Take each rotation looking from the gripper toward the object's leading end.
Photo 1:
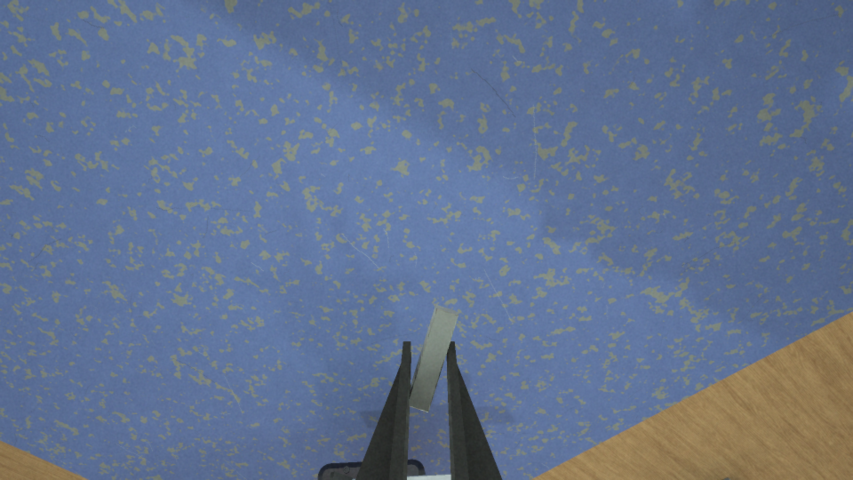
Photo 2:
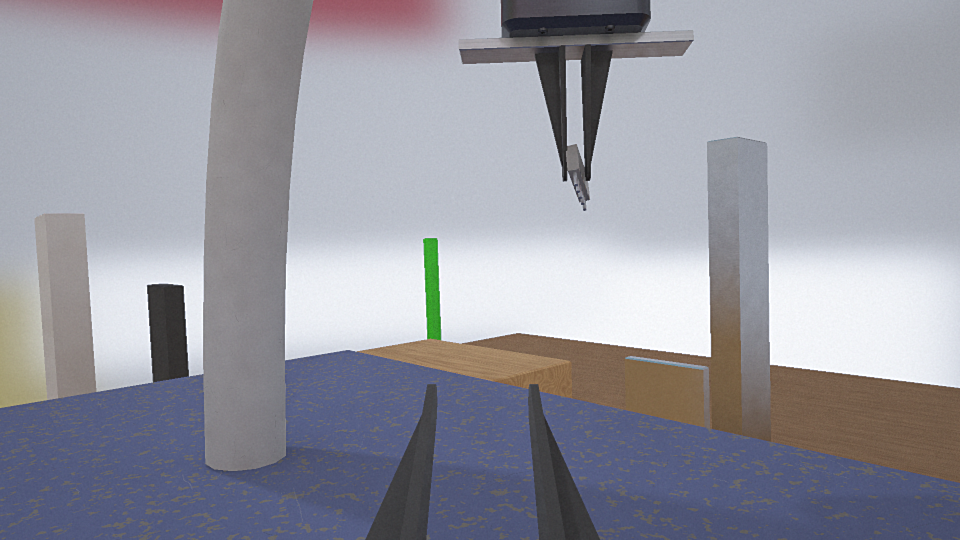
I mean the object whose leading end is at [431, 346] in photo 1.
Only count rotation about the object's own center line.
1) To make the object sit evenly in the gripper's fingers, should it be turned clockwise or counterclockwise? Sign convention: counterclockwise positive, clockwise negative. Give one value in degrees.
18
